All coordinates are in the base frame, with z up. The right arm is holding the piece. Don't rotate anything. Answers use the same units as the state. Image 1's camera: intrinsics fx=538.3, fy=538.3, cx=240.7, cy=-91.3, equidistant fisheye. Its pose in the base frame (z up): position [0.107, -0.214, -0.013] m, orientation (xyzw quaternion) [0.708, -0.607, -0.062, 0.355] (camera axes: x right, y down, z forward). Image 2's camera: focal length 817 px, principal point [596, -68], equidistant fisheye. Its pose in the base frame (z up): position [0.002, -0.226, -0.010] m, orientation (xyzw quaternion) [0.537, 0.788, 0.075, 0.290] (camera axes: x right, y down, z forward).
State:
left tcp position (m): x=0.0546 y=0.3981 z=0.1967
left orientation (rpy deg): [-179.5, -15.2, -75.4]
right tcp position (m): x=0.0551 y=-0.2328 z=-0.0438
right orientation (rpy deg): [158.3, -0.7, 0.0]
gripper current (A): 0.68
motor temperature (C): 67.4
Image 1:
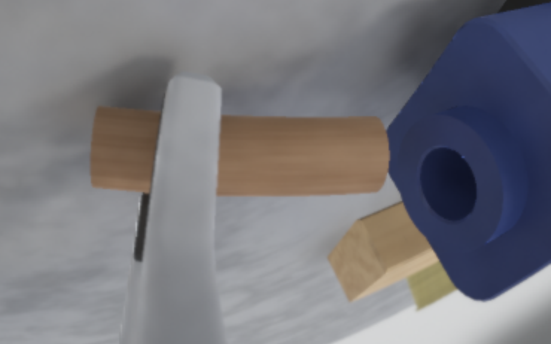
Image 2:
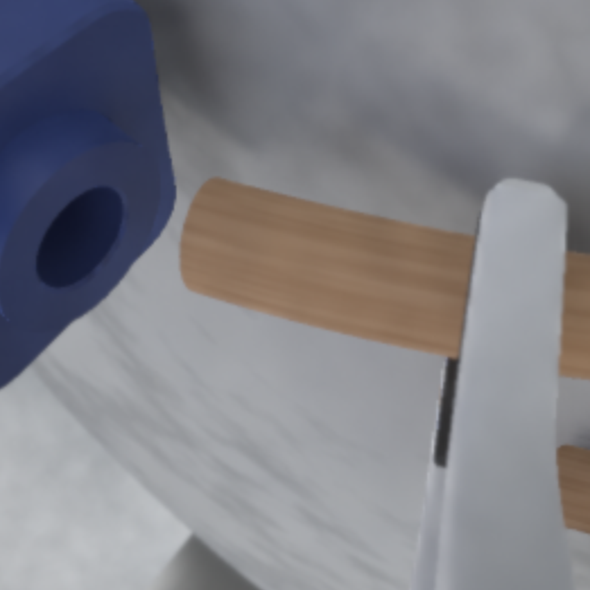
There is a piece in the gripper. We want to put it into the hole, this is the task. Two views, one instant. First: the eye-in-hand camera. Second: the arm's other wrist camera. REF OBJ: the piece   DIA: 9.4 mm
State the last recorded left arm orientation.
[-179.5, -15.2, -75.4]
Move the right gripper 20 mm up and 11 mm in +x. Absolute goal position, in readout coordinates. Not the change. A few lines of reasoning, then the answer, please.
Now at x=0.0551 y=-0.2328 z=-0.0438
Move by x=0.0110 y=0.0000 z=0.0200
x: 0.0551 + 0.0110 = 0.0661
y: -0.2328 + 0.0000 = -0.2328
z: -0.0438 + 0.0200 = -0.0238
=> x=0.0661 y=-0.2328 z=-0.0238
